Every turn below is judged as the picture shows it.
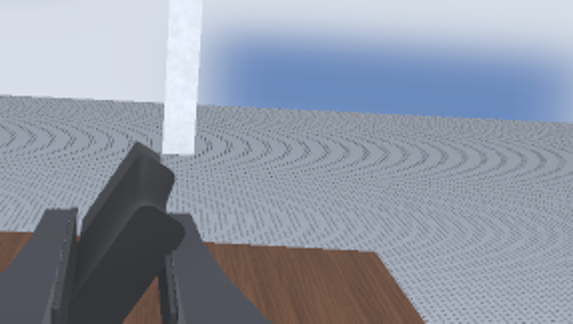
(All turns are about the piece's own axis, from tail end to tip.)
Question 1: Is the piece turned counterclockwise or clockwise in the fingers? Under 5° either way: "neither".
Clockwise
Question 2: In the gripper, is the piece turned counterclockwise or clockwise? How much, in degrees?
Clockwise, 31°
